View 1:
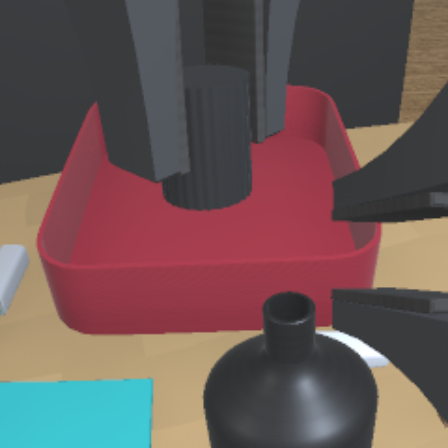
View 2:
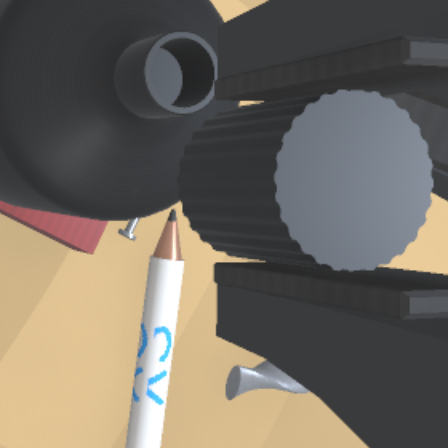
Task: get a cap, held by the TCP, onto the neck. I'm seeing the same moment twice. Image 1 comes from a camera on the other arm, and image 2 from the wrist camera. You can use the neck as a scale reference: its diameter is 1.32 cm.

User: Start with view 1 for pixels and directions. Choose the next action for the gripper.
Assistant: Shift the cap 17 mm to the right and 7 mm away from the viewer. Then slide it straight on.
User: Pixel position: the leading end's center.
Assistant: (207,190)
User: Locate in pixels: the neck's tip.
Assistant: (288,306)
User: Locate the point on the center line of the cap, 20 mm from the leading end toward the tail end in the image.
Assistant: (201,95)
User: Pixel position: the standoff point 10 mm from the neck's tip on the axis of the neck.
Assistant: (288,273)
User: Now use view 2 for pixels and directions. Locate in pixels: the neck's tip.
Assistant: (182,72)
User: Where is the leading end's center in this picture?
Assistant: (246,182)
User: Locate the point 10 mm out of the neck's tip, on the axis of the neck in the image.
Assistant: (209,67)
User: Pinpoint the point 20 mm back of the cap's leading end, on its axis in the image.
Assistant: (335,180)
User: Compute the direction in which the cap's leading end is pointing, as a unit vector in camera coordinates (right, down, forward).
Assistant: [-0.34, 0.00, 0.94]
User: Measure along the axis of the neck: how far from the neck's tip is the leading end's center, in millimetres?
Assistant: 37 mm
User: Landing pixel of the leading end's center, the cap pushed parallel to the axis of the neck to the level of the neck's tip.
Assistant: (138,177)
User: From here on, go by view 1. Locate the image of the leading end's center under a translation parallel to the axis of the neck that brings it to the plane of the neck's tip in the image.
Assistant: (221,327)
